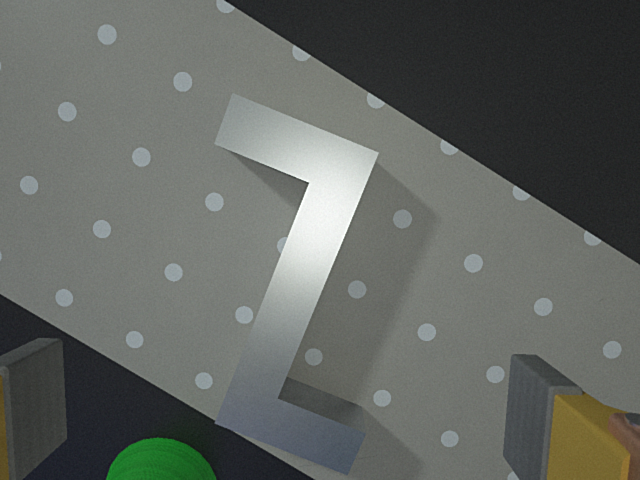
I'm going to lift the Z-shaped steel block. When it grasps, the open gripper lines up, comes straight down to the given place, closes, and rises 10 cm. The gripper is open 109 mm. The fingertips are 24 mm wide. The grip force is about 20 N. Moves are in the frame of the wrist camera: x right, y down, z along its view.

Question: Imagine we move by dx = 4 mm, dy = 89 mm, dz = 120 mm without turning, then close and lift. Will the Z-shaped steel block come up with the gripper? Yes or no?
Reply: No

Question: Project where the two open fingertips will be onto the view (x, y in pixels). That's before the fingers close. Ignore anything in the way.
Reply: (216, 460) and (407, 468)

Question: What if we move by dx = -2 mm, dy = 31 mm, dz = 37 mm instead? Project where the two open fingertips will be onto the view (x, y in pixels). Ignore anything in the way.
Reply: (131, 434) and (444, 446)

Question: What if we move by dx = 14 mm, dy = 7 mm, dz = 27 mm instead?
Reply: (167, 378) and (507, 390)
